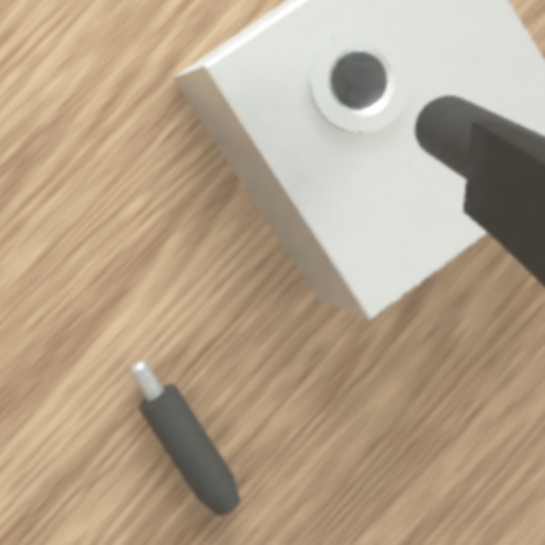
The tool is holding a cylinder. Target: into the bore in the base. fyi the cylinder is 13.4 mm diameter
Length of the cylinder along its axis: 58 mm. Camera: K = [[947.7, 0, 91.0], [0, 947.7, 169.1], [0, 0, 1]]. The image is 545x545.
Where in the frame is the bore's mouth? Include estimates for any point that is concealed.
(361, 80)

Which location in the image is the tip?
(446, 127)

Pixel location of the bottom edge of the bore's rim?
(365, 109)

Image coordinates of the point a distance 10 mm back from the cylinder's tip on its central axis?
(465, 137)

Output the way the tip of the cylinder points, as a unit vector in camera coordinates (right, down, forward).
[0.00, -0.25, 0.97]

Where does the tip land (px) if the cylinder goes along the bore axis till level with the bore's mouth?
(361, 133)

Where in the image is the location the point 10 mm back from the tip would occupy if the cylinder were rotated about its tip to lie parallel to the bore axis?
(472, 125)

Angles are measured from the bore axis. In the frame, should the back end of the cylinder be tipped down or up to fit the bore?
up

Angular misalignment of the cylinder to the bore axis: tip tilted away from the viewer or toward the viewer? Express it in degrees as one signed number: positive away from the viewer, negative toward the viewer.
10

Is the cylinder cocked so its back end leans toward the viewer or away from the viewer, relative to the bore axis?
toward

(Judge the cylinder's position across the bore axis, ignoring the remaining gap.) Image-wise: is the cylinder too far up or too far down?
Too far down

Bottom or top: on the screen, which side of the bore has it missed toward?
bottom
